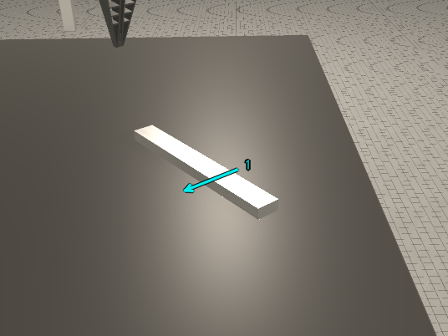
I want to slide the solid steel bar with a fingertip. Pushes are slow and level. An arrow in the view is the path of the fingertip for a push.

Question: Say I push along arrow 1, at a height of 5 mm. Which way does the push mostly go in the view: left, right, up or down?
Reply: left

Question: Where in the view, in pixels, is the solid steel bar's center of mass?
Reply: (198, 165)

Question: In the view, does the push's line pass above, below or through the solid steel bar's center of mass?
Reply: Below it

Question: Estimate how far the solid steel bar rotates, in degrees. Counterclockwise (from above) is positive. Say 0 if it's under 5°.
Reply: -28
